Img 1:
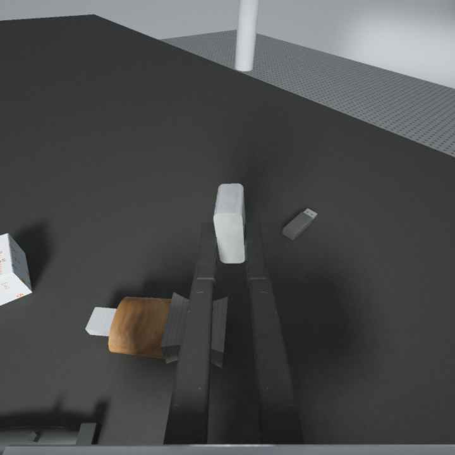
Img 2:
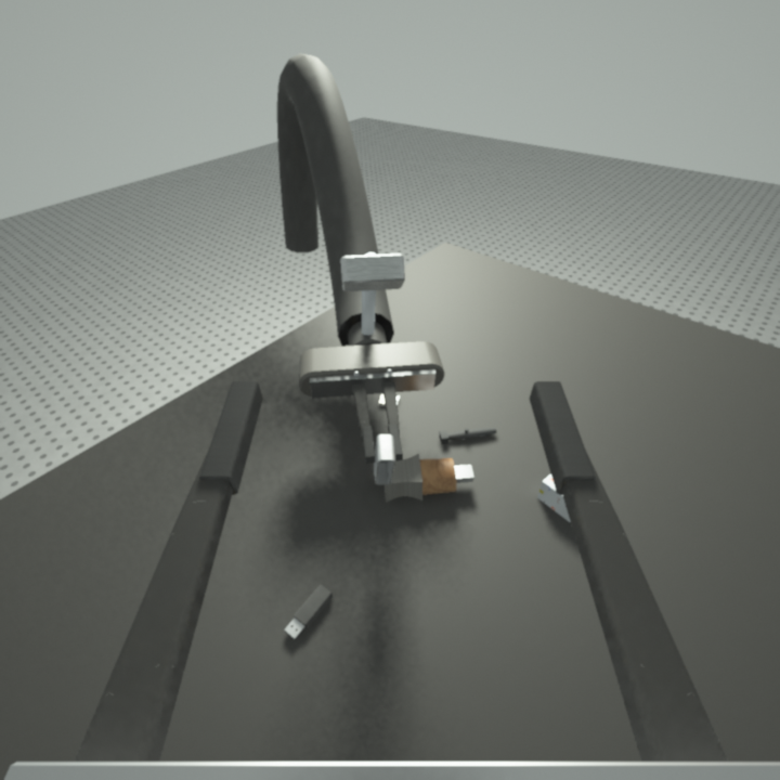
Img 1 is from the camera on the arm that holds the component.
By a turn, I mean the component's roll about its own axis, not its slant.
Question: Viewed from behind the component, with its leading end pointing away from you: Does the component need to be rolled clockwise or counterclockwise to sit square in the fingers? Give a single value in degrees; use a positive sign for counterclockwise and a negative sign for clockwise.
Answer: -5
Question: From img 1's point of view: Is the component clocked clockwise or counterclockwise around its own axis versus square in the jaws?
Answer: counterclockwise
